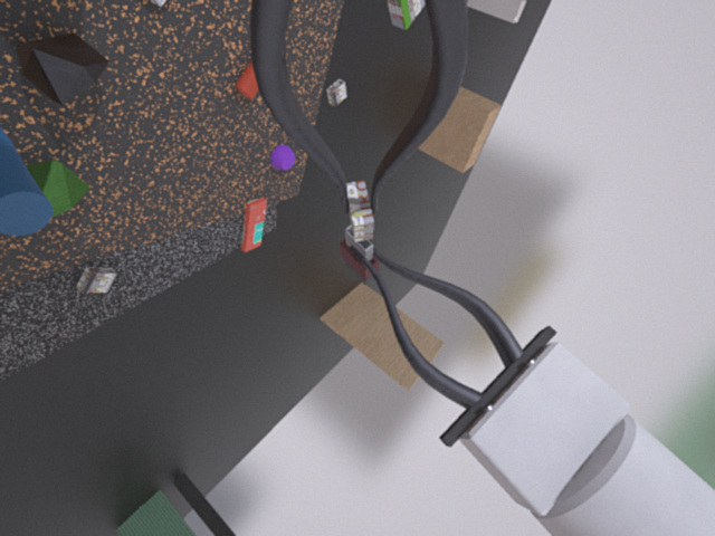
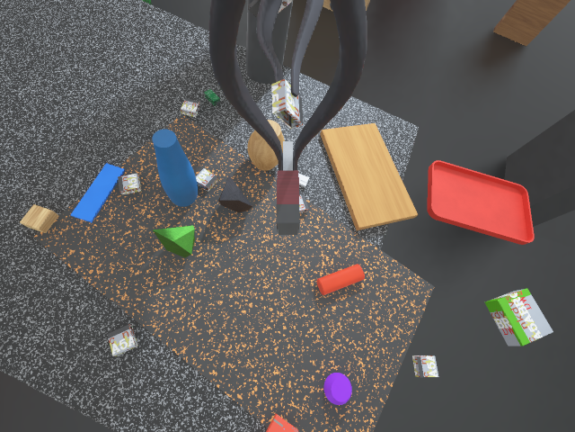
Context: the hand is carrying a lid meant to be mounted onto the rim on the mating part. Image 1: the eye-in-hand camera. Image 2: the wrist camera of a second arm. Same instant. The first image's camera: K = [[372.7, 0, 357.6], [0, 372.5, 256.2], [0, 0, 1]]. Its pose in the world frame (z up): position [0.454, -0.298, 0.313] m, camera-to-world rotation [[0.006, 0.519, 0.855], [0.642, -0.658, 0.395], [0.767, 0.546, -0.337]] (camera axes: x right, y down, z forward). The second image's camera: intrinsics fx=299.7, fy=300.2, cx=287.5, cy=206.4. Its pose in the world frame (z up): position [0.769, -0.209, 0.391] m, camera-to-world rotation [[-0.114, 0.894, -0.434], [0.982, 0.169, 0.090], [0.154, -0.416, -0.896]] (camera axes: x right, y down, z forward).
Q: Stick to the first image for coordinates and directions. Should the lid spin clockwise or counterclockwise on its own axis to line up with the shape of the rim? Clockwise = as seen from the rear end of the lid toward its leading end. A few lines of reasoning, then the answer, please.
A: Across its leading end, its midline runs from (350, 222) to (368, 219)
Matched to the rim, that would run from (352, 226) to (366, 215)
So it's rolled about 31° clockwise
Answer: Counterclockwise
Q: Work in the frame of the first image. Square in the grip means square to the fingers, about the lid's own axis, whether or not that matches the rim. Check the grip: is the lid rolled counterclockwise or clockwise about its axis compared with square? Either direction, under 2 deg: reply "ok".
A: Counterclockwise
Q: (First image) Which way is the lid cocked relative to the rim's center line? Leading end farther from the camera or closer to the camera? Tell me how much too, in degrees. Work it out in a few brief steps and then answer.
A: Leading end at (359, 221)
20 mm back along its center line: (359, 205)
If it were straight, that would be at (359, 203)
The difference has a component of 1.6 px closer to the camera
At about 1.68 px/mm, that's 1.6 / 1.68 = 1.0 mm
Its rear end leans asin(1.0 / 20) = 3° that way, so its leading end points farther from the camera
Answer: Farther, 3 deg
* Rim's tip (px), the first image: (359, 237)
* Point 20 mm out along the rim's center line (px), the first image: (358, 223)
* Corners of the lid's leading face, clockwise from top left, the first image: (346, 203), (364, 200), (372, 238), (354, 242)
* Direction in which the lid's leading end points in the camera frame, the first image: [0.01, 0.32, 0.95]
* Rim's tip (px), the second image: (287, 149)
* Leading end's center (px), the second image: (288, 119)
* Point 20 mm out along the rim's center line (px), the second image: (287, 123)
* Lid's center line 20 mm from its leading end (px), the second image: (287, 94)
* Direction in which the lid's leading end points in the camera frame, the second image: [0.03, 0.96, -0.29]
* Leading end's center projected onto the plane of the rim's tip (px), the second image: (288, 149)
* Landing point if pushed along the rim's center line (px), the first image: (359, 237)
